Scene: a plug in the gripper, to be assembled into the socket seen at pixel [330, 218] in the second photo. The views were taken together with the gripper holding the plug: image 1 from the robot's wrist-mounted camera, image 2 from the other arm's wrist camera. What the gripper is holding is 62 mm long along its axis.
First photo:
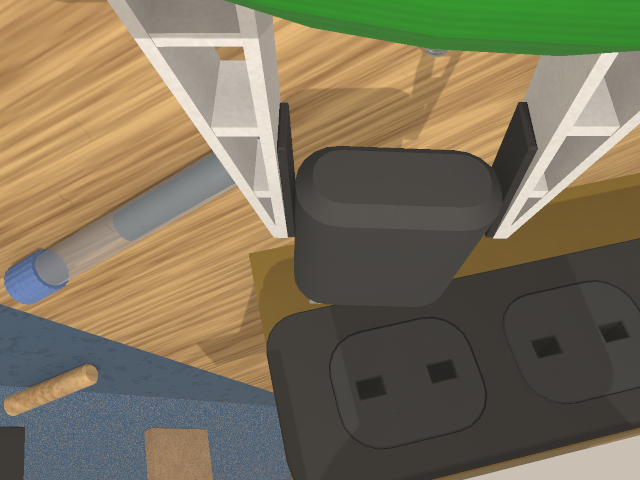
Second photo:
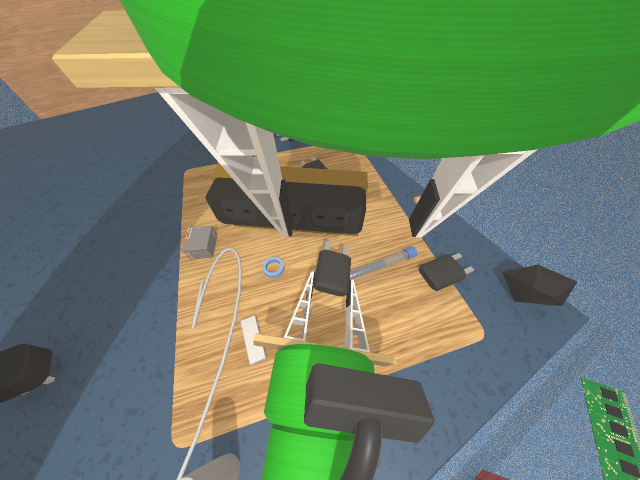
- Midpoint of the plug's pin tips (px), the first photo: x=361, y=298
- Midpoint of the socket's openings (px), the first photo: x=406, y=379
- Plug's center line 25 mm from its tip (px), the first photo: x=373, y=262
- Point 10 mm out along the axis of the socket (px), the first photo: x=411, y=369
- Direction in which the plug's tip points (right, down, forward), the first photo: [-0.04, 0.42, 0.91]
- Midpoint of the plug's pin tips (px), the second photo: x=336, y=244
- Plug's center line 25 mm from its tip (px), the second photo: x=334, y=261
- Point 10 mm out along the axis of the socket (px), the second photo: x=329, y=224
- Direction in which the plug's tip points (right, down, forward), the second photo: [0.15, -0.75, 0.64]
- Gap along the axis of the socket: 24.2 mm
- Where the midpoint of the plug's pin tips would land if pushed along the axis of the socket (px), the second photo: x=338, y=228
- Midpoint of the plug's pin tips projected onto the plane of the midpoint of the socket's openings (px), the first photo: x=357, y=330
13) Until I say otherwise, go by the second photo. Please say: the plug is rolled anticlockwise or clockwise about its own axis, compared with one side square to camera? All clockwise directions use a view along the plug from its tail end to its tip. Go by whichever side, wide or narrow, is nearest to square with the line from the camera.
Clockwise
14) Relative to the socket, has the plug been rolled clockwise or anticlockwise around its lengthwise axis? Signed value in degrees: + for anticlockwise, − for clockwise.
-14
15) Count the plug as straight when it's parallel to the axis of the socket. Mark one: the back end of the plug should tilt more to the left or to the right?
right
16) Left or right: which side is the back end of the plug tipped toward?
Left
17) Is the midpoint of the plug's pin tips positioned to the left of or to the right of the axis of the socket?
Right
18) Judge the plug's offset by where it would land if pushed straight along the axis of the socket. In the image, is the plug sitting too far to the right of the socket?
Yes
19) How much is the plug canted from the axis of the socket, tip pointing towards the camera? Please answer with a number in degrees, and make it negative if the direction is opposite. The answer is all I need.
-5
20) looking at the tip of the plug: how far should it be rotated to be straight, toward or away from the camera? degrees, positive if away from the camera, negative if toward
-5°
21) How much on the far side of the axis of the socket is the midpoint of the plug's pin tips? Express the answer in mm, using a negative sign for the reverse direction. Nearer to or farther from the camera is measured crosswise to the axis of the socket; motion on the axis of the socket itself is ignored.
17.9
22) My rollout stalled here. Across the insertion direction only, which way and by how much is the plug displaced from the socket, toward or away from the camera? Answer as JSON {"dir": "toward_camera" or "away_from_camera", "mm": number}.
{"dir": "away_from_camera", "mm": 17.9}
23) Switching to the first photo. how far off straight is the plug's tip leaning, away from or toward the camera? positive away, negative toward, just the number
+3°
